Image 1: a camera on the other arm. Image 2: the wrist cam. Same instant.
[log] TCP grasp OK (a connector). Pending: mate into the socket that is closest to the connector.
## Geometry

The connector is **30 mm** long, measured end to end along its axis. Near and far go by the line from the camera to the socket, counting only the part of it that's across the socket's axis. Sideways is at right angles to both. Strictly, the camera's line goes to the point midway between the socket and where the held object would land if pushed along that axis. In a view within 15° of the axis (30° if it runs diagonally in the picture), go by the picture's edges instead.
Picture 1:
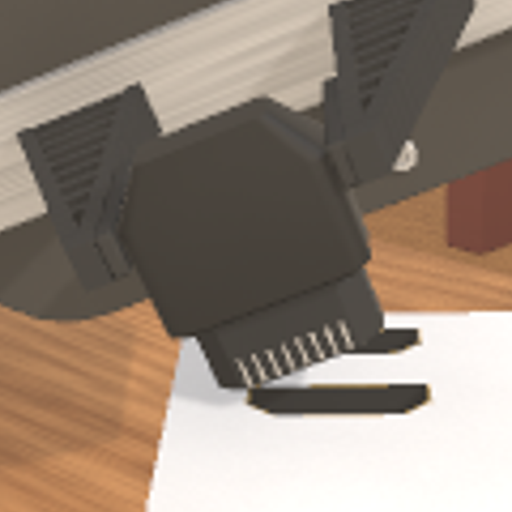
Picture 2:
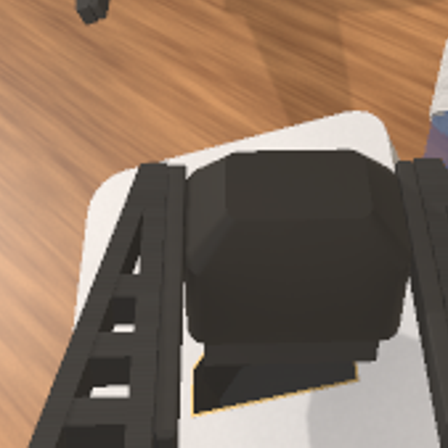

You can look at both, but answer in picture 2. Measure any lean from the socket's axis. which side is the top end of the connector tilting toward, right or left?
right
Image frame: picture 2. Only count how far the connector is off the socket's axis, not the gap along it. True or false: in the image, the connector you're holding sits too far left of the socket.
False
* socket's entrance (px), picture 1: [339, 399]
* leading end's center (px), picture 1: [302, 356]
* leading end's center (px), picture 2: [288, 330]
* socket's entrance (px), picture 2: [271, 359]
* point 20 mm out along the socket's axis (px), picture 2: [217, 285]
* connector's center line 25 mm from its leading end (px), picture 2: [295, 209]
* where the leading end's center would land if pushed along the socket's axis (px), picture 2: [302, 351]
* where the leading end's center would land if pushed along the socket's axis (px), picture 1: [303, 400]
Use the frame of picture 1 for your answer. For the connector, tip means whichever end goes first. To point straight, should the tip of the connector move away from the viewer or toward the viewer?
toward
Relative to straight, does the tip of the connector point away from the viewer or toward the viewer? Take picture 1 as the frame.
away
